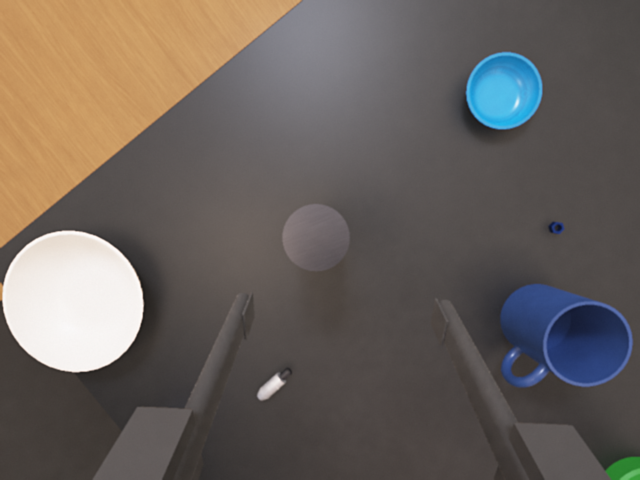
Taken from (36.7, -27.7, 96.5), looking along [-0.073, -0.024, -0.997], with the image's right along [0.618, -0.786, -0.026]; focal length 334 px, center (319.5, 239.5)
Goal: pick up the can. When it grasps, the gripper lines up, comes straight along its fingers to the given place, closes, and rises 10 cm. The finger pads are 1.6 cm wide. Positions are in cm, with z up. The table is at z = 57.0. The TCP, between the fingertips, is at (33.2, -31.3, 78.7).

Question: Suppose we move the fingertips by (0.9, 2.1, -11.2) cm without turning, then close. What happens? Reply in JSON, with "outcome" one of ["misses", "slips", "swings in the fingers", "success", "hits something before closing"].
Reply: {"outcome": "success"}

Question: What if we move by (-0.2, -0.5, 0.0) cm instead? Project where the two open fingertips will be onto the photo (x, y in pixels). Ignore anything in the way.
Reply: (258, 313) and (437, 319)

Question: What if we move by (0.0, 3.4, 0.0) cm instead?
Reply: (204, 266) and (383, 272)

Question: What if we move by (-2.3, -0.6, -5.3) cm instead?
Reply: (258, 315) and (395, 320)

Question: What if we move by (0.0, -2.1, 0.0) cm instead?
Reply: (284, 329) and (462, 335)

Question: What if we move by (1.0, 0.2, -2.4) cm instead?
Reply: (270, 280) and (428, 285)

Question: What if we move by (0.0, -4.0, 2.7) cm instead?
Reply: (308, 371) and (517, 379)

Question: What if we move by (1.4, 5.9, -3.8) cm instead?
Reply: (208, 217) and (357, 221)

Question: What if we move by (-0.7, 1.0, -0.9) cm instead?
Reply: (236, 299) and (405, 305)
